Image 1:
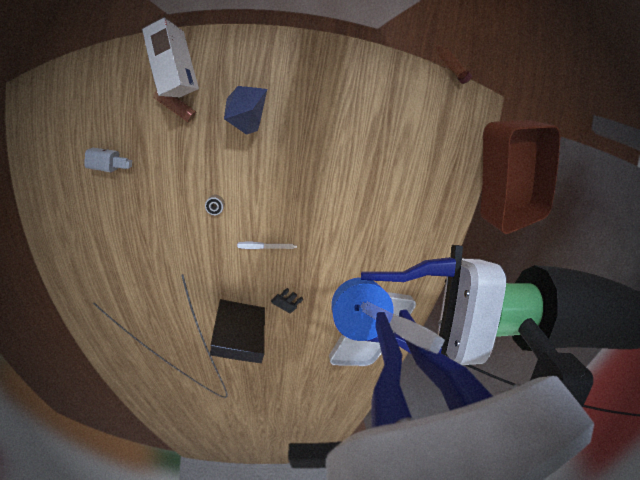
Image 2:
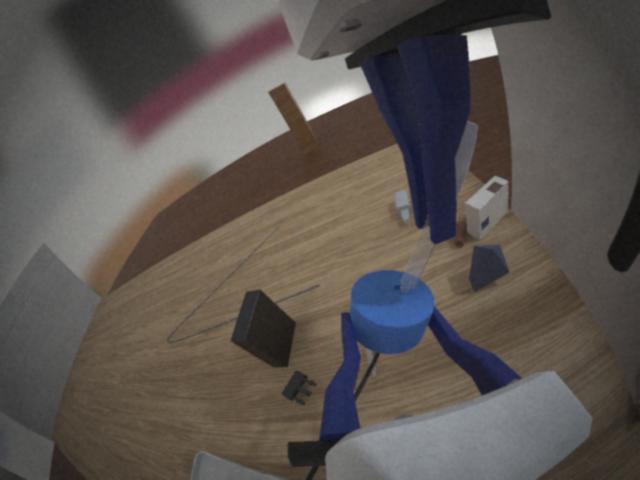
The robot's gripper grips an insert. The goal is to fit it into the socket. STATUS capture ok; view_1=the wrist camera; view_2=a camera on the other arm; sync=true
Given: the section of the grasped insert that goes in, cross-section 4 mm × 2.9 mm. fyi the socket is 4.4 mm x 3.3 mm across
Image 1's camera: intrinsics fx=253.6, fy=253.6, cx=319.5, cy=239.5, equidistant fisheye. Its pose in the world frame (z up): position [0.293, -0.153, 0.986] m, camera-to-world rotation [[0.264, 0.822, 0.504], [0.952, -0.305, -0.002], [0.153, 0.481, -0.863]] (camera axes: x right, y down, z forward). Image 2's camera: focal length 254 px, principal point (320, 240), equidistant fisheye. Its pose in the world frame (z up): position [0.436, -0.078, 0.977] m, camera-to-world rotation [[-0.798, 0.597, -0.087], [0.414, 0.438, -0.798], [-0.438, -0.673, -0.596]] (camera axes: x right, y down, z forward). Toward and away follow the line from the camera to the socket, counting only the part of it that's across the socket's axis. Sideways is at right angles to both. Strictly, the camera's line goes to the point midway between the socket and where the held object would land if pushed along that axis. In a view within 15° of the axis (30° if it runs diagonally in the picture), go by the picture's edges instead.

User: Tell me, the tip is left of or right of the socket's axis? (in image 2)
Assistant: Right
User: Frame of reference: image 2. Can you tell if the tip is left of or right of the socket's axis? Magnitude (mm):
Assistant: 3.1 mm right
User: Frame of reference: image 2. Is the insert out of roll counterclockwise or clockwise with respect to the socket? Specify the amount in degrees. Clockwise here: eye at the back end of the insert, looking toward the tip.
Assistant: Unclear from this view: somewhere between 44° clockwise and 5° clockwise. I'd look again from closer, or from another side.
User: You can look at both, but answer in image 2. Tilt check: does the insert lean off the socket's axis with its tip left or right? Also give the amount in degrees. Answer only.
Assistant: 10° left
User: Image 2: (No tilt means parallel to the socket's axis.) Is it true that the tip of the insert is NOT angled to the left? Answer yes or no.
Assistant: no
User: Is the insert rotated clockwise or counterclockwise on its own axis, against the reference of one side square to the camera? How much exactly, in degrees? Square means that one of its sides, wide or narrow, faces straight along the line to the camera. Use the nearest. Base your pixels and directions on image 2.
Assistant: Hard to tell from this view: somewhere between 22° clockwise and 22° counterclockwise. A closer look or another angle would help.
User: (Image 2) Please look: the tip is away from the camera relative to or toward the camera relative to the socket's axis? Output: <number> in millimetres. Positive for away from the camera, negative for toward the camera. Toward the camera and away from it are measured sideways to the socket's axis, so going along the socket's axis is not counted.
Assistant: -2.6
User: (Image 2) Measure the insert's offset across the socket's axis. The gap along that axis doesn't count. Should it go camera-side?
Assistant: No.
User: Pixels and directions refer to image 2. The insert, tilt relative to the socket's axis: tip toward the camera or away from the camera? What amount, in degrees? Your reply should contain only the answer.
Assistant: 6° away
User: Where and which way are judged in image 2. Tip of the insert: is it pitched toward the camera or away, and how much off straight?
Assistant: Away, 6°
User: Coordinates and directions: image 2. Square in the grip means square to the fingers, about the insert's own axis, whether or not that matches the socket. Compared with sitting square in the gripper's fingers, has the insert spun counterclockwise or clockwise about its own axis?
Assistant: Clockwise
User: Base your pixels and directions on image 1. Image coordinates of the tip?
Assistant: (363, 305)
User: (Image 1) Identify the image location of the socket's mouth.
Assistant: (357, 307)
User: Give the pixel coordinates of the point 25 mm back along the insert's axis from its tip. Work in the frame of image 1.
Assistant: (379, 314)
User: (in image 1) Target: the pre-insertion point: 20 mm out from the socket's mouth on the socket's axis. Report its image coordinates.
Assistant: (362, 318)
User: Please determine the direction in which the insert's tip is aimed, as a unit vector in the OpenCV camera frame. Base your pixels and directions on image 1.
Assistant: [-0.18, 0.05, 0.98]
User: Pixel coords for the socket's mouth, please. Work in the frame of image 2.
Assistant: (398, 287)
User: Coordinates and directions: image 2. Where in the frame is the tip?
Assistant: (404, 291)
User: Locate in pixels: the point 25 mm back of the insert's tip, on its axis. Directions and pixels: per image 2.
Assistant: (423, 249)
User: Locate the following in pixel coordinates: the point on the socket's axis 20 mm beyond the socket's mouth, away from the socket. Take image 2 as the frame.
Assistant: (404, 251)
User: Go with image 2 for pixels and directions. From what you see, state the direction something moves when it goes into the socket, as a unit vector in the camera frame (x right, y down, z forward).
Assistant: [0.03, 0.87, 0.49]
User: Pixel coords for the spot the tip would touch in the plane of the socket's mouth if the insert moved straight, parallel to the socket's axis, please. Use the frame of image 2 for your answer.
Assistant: (404, 292)
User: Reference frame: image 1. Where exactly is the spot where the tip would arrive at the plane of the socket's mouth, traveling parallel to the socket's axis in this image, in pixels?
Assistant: (363, 305)
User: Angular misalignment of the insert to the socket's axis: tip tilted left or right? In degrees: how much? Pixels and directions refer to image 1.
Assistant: 11° left
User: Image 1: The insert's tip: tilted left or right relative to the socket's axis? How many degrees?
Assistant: 11° left
